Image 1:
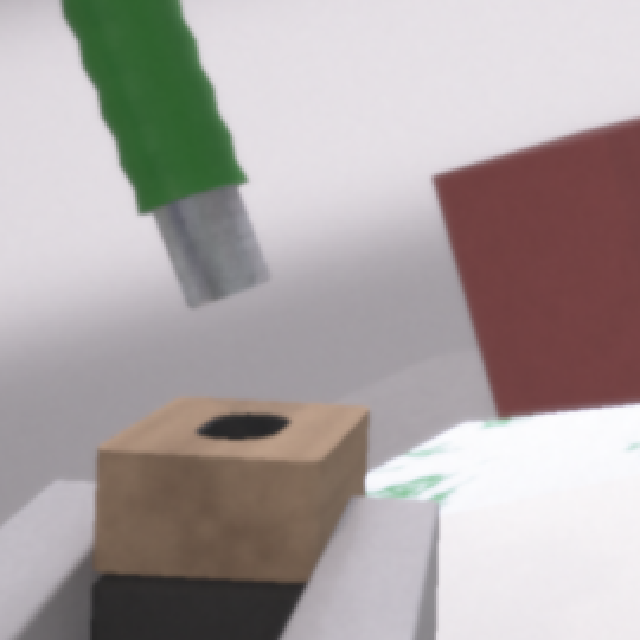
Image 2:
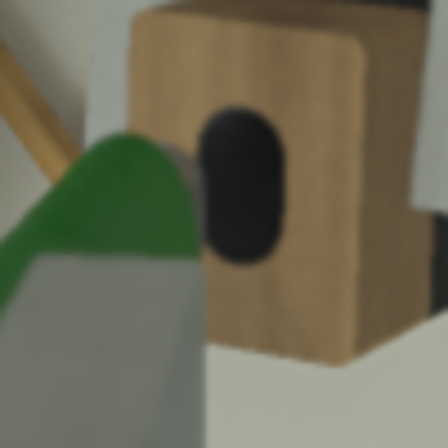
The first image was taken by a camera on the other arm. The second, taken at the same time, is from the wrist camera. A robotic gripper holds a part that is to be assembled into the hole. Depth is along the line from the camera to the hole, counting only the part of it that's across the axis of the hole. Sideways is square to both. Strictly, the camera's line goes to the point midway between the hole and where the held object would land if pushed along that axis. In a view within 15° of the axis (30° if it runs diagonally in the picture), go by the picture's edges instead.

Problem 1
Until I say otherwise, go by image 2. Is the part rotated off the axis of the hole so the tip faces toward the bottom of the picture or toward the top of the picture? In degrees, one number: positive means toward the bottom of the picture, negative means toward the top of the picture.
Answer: -10
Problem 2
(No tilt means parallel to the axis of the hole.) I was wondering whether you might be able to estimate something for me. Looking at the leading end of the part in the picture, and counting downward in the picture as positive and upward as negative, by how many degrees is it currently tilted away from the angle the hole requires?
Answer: -10°
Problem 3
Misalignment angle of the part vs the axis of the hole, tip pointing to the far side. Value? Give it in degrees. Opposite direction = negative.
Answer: 21
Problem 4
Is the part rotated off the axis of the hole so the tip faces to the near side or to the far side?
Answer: Far side
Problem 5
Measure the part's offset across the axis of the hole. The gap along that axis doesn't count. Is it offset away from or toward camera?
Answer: Toward
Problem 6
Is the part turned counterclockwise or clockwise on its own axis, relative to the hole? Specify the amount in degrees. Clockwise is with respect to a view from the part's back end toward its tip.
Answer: 0 deg
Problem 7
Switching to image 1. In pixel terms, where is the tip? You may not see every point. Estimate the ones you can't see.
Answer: [231, 294]
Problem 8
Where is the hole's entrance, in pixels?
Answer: [244, 426]
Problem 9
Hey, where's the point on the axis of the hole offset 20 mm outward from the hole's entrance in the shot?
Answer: [253, 201]
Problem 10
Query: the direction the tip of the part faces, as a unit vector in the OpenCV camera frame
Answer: [0.34, 0.94, 0.05]
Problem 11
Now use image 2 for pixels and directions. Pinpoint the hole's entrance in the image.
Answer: [240, 186]
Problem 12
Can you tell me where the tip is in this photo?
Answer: [155, 217]
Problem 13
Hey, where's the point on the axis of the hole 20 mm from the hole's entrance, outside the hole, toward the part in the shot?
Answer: [56, 258]
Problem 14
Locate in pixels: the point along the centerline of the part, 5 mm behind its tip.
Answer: [138, 239]
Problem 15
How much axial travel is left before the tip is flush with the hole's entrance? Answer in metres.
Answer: 0.0118 m
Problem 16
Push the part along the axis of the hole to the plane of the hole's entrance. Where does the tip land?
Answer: [257, 176]
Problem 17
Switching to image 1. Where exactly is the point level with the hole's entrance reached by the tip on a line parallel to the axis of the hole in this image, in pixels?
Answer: [226, 427]
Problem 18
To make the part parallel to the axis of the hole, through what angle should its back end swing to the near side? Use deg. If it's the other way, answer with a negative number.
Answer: 7
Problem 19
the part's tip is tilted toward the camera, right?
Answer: yes
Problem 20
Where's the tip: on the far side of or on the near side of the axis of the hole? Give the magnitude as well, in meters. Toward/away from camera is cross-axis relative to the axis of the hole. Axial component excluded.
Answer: 0.0004 m to the near side
